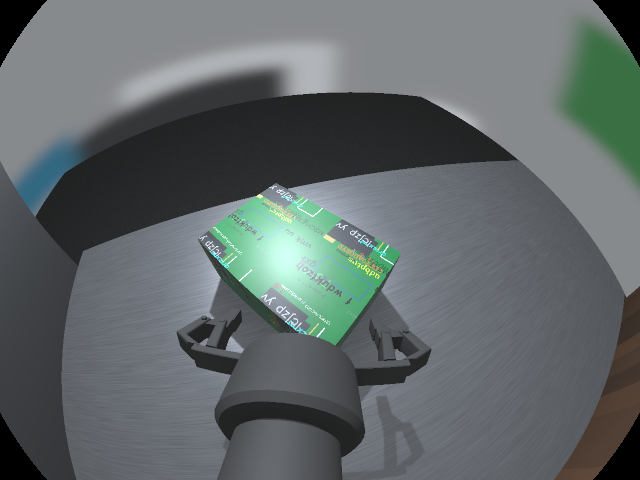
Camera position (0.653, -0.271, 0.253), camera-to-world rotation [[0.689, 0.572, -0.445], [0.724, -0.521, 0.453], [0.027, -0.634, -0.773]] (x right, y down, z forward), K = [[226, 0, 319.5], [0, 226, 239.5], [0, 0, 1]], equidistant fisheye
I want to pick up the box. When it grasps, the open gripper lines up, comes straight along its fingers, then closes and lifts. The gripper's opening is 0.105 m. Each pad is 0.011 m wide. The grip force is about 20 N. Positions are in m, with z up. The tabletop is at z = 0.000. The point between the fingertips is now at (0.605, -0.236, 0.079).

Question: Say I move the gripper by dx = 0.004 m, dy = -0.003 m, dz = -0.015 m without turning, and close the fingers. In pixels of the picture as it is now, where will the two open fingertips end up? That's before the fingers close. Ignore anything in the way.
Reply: (246, 325) and (366, 333)

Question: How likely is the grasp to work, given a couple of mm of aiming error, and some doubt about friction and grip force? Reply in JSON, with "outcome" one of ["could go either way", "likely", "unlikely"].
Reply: {"outcome": "unlikely"}

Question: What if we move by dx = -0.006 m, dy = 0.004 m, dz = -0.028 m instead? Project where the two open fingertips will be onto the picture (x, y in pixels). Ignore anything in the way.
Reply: (249, 318) and (360, 325)

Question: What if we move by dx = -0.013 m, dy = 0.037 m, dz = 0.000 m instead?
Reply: (267, 279) and (384, 285)

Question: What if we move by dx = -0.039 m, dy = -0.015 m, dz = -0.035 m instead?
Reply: (219, 307) and (321, 317)

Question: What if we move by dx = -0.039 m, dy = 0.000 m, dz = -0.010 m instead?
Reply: (223, 289) and (335, 297)
